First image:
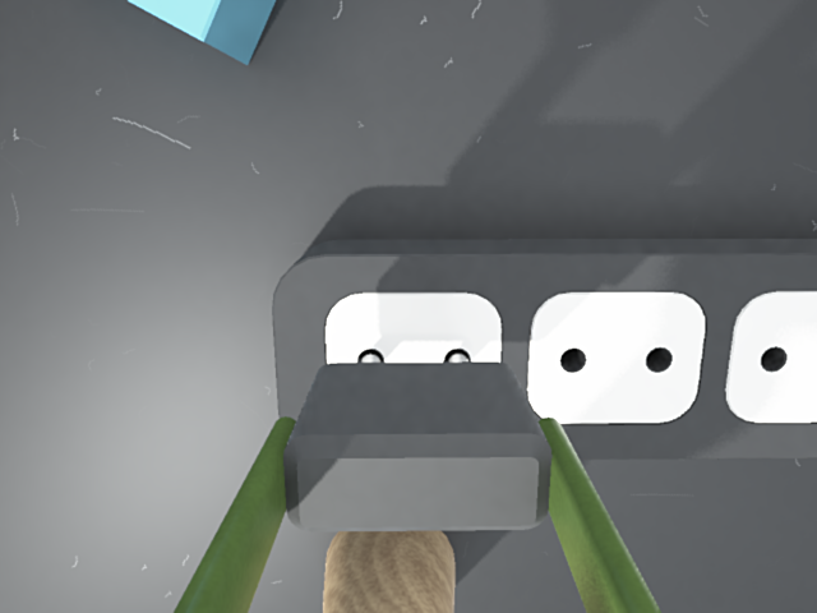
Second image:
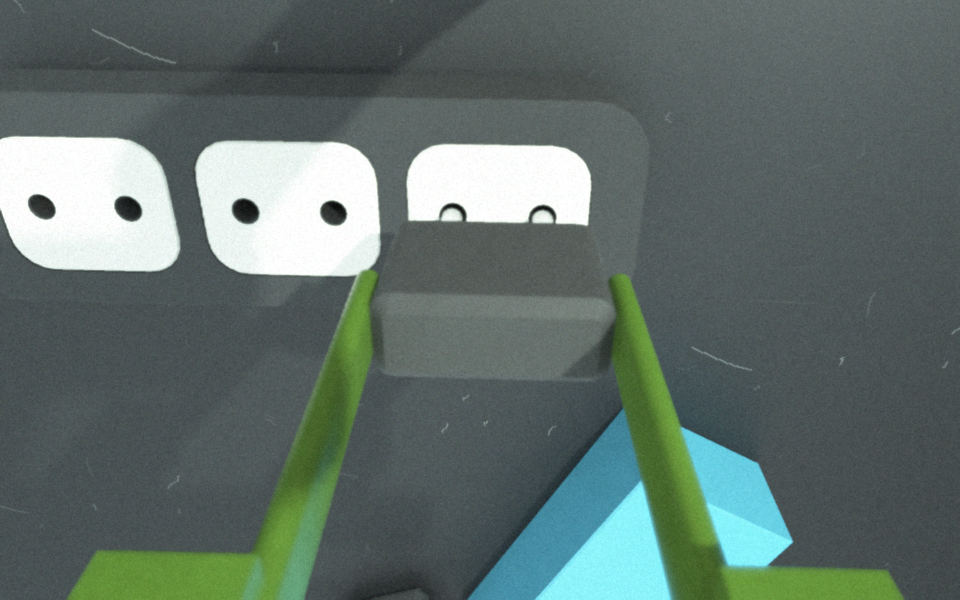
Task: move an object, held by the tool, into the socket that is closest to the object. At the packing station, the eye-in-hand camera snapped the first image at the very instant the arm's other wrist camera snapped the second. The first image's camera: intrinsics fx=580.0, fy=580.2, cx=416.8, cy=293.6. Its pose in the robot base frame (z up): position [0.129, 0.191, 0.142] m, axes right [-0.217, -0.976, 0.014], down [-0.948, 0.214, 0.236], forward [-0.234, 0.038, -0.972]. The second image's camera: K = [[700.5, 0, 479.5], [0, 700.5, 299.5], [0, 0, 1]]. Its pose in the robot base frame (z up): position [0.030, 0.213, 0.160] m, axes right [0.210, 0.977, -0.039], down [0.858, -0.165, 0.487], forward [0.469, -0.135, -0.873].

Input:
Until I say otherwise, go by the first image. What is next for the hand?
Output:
It's lined up and straight, so slide it straight in.
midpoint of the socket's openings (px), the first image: (413, 361)
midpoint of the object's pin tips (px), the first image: (414, 363)
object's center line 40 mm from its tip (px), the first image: (417, 456)
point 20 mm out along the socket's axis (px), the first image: (414, 398)
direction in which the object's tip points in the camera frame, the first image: [-0.01, -0.24, 0.97]
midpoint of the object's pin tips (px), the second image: (497, 218)
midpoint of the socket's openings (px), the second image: (497, 216)
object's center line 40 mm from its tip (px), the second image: (492, 314)
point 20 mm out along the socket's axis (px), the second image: (496, 257)
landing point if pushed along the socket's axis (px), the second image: (497, 216)
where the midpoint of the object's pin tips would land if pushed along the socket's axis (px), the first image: (414, 361)
